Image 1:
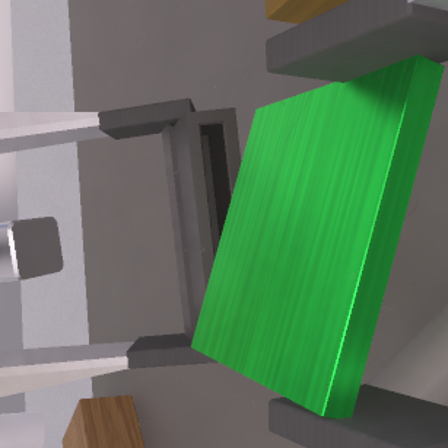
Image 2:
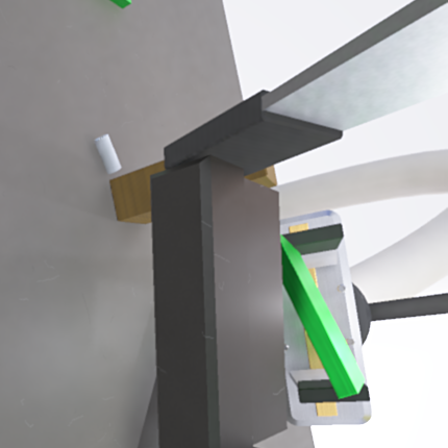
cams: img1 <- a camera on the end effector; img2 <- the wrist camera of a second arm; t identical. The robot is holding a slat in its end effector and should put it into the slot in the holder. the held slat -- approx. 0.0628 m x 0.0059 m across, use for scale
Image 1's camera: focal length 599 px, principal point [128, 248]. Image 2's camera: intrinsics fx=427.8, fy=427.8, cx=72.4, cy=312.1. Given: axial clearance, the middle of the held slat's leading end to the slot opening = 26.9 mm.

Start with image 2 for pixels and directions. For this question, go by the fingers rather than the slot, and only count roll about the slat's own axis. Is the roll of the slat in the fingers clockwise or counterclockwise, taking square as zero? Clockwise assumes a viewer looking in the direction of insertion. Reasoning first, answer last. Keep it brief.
Across its leading end, its midline runs from [296, 313] to [314, 306]
Square in the fingers, that would run from [295, 310] to [314, 308]
So it's rolled about 16° clockwise
=> clockwise

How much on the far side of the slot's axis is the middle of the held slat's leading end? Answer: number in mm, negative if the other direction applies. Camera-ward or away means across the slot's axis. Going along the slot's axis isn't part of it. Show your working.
Image 2: leading end at [305, 309], slot at [258, 310]
Image 1: leading end at [233, 230], slot at [223, 229]
Let g be the gap along the axis, d the offset away from image 2's camera, and s the offset downward in image 2
s ≈ 0.1 mm
In image 2 it looks 15.1 mm out along the axis: 0.43 g - 0.9 d = 15.1
In image 1 it looks 2.4 mm out along the axis: 0.23 g + 0.97 d + 0.07 s = 2.4
Solving: g = 26.9 mm, d = -3.9 mm
=> -3.9

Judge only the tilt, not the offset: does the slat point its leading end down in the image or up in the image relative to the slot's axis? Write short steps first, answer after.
Leading end at [305, 309]
50 mm back along its center line: [322, 315]
If it were straight, that would be at [351, 308]
The difference has a component of 6.5 px down in the image
At about 2.29 px/mm, that's 6.5 / 2.29 = 2.8 mm
Its tail end leans asin(2.8 / 50) = 3° that way, so its leading end points up in the image
=> up

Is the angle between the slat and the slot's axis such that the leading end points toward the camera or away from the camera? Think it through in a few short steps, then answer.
Leading end at [305, 309]
50 mm back along its center line: [322, 315]
If it were straight, that would be at [351, 308]
The difference has a component of 27.9 px away from the camera
At about 2.57 px/mm, that's 27.9 / 2.57 = 10.9 mm
Its tail end leans asin(10.9 / 50) = 13° that way, so its leading end points toward the camera
=> toward

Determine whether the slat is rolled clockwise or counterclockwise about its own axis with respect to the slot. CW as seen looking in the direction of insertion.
clockwise

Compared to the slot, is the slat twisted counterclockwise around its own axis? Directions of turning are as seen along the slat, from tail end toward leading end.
no

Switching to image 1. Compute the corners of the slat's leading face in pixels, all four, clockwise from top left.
[255, 109], [275, 116], [211, 352], [190, 347]

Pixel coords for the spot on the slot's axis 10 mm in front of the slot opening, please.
[232, 229]

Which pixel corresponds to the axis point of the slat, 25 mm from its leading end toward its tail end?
[287, 233]

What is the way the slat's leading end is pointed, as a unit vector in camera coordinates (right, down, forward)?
[-0.30, -0.05, 0.95]

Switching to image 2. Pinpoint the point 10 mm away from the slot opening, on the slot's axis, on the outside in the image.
[272, 310]

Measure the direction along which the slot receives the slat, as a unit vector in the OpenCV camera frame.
[-0.75, 0.02, -0.66]

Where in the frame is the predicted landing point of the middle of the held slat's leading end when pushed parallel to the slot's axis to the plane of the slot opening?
[271, 310]

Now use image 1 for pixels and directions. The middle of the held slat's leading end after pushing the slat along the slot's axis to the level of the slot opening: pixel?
[210, 231]
